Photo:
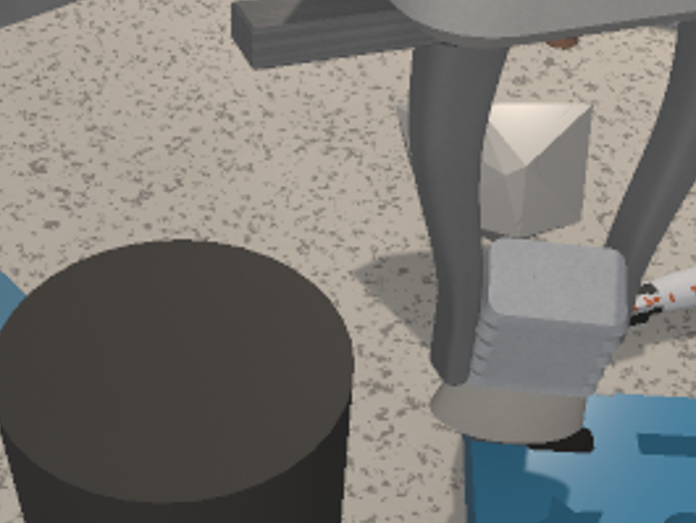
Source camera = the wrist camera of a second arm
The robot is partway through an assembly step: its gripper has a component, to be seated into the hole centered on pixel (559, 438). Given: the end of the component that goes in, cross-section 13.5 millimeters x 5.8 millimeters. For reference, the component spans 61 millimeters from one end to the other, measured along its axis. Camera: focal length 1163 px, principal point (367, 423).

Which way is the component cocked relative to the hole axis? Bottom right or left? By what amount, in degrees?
4 degrees left

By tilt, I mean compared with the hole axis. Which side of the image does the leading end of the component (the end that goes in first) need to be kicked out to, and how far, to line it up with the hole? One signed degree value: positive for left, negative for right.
-4°

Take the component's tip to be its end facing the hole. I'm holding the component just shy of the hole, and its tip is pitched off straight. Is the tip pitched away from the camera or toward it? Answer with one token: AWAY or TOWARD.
AWAY

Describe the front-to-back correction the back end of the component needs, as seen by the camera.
Leaning away from the camera

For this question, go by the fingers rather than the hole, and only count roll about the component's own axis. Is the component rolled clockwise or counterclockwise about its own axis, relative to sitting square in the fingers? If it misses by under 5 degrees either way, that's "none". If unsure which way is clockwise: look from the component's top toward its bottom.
clockwise

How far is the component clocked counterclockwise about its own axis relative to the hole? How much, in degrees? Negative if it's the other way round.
-2

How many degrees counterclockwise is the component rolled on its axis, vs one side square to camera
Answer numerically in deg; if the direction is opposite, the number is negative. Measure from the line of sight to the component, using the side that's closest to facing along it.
18

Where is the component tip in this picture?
(498, 432)

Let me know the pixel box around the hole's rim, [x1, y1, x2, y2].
[524, 423, 595, 453]

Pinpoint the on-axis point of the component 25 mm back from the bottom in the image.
(519, 378)

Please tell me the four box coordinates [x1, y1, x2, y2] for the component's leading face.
[469, 418, 527, 446]

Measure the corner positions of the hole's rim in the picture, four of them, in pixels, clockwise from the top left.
(524, 423), (591, 427), (595, 453), (526, 449)

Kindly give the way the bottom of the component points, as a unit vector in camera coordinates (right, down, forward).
[-0.07, 0.45, 0.89]

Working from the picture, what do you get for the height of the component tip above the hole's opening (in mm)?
0.9

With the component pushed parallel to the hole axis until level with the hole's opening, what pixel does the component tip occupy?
(498, 434)

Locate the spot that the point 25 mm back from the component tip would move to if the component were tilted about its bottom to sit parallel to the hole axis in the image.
(517, 354)
